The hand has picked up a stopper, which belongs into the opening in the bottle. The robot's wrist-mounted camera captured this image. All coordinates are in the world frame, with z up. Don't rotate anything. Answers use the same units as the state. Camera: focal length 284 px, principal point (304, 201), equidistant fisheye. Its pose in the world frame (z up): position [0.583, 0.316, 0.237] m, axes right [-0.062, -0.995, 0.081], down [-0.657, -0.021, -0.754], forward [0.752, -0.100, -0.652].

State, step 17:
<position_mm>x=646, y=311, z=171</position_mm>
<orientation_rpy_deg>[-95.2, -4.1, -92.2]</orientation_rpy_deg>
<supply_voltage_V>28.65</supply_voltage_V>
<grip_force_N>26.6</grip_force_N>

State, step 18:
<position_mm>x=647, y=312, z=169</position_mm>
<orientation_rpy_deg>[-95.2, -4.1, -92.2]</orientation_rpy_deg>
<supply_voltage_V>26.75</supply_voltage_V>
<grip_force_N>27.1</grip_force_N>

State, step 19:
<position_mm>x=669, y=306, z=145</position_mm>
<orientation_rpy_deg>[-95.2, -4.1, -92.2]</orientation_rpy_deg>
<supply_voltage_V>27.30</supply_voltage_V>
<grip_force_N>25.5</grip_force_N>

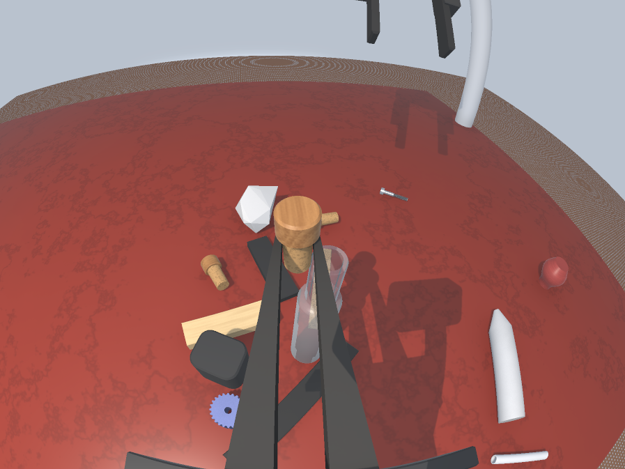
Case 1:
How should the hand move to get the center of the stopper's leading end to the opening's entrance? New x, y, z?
x=671, y=290, z=144
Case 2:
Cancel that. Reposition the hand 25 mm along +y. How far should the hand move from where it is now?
x=0, y=25, z=0
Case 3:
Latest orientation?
[-95.2, -4.1, -92.2]
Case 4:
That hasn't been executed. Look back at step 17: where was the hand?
x=646, y=311, z=171
